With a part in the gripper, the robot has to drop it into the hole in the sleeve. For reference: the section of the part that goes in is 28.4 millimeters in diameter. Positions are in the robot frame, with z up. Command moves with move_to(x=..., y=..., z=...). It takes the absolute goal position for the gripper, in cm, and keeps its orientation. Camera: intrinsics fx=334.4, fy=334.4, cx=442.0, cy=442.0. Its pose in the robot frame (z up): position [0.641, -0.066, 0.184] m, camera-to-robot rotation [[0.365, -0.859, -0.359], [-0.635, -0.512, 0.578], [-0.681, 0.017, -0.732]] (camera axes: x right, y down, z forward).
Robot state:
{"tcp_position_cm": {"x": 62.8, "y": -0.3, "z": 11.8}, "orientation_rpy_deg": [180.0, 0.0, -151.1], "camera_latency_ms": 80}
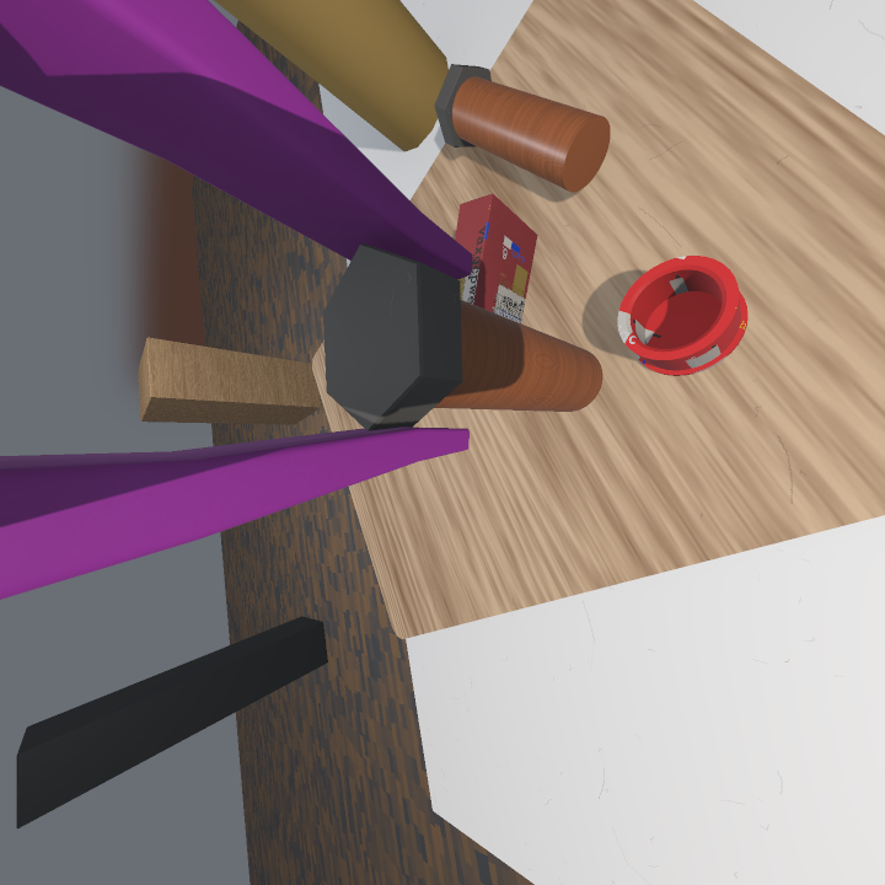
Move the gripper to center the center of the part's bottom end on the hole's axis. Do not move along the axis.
move_to(x=66.7, y=-2.4, z=11.8)

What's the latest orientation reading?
[180.0, 0.0, -151.1]

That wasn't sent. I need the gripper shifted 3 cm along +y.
move_to(x=62.8, y=2.7, z=11.8)
